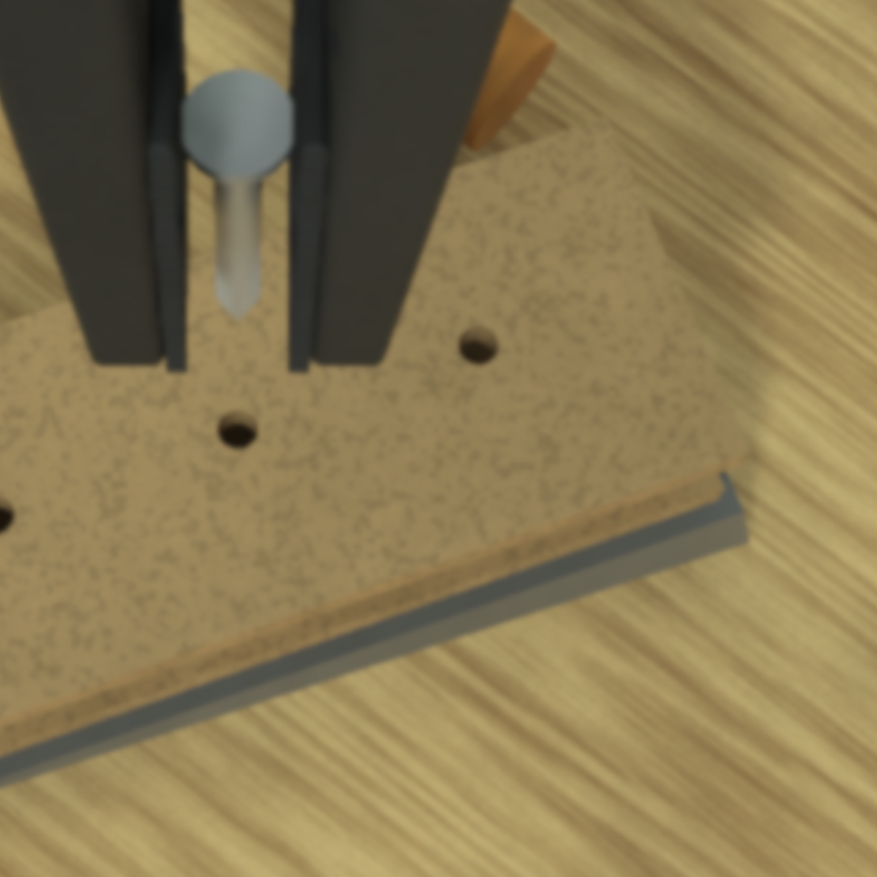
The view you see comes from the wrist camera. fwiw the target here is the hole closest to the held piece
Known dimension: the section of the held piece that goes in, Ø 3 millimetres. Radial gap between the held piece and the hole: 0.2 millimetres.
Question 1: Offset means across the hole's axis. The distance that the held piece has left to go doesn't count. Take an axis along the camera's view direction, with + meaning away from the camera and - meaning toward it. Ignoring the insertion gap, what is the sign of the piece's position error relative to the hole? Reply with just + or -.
-

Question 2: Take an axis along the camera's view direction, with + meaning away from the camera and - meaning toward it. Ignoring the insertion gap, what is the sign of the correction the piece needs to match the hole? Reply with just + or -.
+
